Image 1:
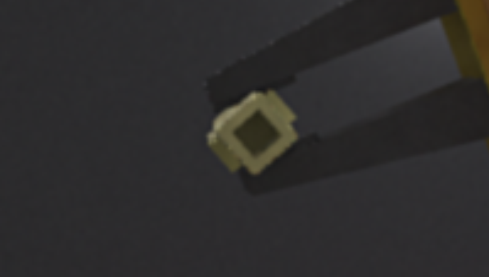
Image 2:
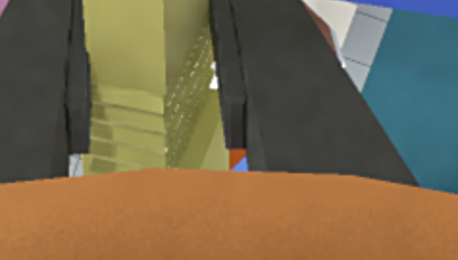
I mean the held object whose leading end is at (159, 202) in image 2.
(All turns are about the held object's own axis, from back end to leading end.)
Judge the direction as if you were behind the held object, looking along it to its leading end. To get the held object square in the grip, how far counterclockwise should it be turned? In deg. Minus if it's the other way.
+19
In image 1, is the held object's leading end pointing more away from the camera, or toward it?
toward
